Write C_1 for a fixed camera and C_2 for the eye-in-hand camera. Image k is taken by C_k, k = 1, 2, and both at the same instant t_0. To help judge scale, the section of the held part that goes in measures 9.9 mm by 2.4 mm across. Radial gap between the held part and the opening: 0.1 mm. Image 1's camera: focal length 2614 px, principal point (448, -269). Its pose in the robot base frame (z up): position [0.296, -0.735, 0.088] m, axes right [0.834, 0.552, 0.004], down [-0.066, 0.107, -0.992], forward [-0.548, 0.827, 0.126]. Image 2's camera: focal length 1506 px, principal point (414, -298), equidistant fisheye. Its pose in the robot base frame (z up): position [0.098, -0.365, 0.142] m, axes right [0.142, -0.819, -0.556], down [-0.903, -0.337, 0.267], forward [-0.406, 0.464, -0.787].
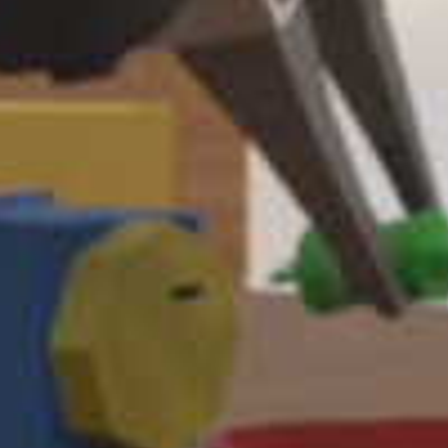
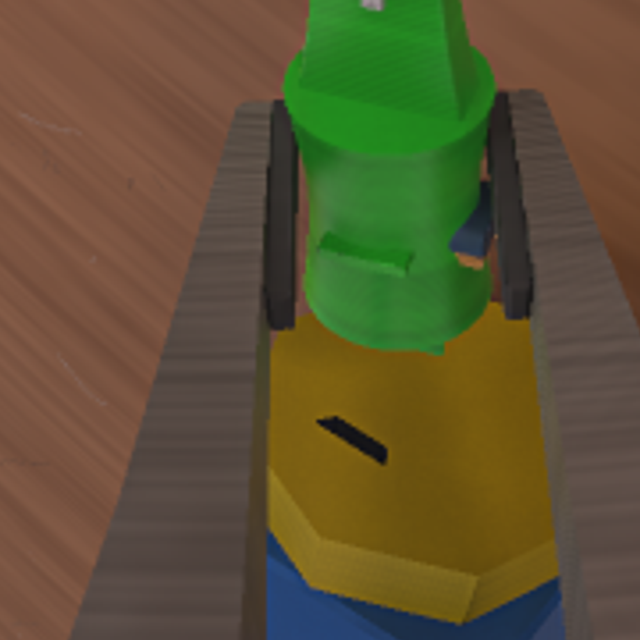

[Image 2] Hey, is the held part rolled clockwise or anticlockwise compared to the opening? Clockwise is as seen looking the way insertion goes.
anticlockwise
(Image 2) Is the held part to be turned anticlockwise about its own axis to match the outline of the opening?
no
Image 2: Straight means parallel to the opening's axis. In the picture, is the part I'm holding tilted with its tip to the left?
No
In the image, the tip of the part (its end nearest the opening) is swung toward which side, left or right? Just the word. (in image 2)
right
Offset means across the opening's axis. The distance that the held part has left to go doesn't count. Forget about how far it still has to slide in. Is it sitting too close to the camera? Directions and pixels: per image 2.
Yes
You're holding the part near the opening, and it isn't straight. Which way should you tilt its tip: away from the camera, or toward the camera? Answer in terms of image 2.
toward
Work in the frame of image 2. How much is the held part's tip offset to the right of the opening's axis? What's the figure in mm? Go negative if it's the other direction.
2.6
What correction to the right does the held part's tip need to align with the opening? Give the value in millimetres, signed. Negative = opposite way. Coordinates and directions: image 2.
-2.6
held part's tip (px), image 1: (279, 273)
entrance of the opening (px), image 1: (187, 292)
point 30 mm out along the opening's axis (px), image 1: (305, 300)
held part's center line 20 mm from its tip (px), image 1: (367, 263)
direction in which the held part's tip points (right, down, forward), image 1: [-0.88, 0.19, 0.43]
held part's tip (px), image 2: (400, 337)
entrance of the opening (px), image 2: (355, 437)
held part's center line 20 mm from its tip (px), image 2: (394, 206)
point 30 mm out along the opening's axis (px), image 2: (388, 267)
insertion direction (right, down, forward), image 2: [-0.14, 0.90, 0.41]
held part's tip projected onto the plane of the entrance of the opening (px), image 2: (367, 489)
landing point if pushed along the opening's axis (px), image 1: (169, 267)
